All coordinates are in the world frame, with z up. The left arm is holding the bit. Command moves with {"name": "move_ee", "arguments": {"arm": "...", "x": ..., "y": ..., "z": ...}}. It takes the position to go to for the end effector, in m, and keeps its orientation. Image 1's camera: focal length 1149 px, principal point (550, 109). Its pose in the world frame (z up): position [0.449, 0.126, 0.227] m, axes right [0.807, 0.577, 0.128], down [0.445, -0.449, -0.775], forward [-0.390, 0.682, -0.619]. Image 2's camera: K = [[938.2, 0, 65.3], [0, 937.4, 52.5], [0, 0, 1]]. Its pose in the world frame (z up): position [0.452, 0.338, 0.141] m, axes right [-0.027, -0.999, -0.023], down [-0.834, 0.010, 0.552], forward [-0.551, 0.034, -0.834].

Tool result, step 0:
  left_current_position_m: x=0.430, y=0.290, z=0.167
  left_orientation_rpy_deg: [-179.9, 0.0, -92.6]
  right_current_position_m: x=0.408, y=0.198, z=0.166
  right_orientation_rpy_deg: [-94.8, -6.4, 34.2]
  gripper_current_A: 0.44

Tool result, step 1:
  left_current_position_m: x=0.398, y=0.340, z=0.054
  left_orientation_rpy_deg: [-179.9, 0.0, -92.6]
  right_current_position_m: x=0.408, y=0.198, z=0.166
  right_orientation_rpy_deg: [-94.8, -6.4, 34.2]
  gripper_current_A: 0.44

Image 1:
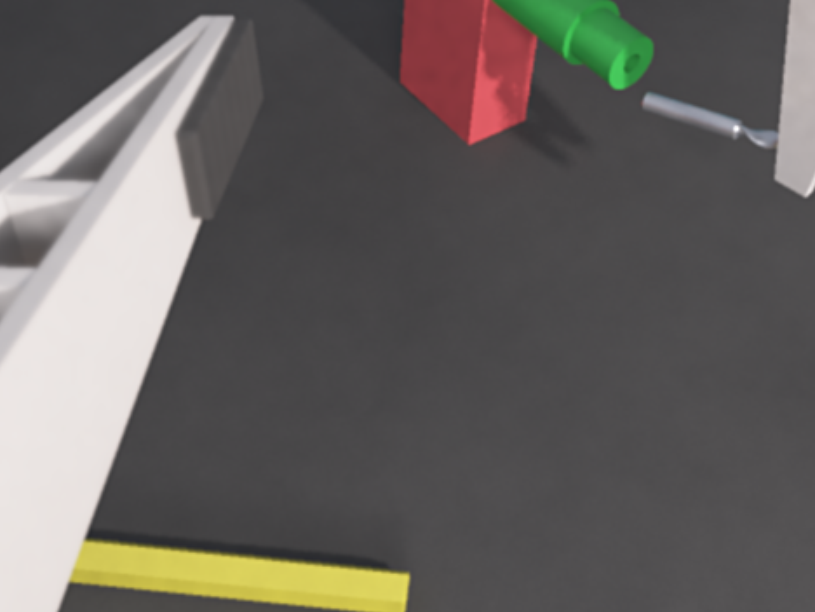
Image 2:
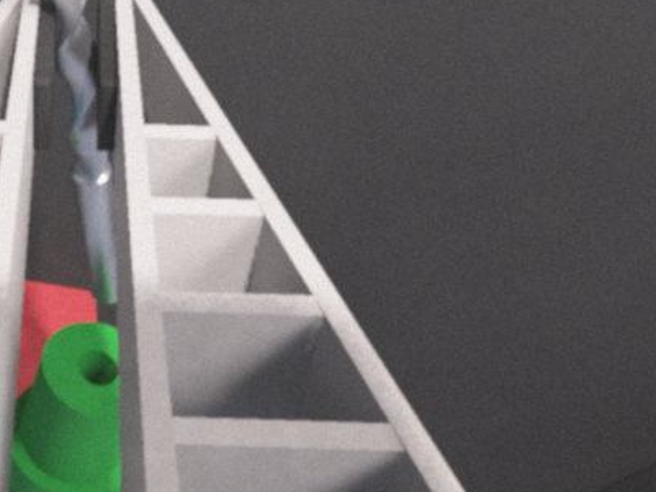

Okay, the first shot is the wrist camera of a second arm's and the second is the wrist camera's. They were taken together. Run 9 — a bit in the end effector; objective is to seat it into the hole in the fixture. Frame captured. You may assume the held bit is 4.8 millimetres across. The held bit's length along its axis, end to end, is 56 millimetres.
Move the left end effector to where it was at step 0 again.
{"name": "move_ee", "arguments": {"arm": "left", "x": 0.430, "y": 0.290, "z": 0.167}}
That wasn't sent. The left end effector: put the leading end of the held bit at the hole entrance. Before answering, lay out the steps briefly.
Now at x=0.398, y=0.340, z=0.054
Move by x=-0.007, y=0.001, z=0.007
x: 0.398 - 0.007 = 0.391
y: 0.340 + 0.001 = 0.341
z: 0.054 + 0.007 = 0.061
Answer: {"name": "move_ee", "arguments": {"arm": "left", "x": 0.391, "y": 0.341, "z": 0.061}}
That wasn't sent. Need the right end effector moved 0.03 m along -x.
{"name": "move_ee", "arguments": {"arm": "right", "x": 0.378, "y": 0.198, "z": 0.166}}
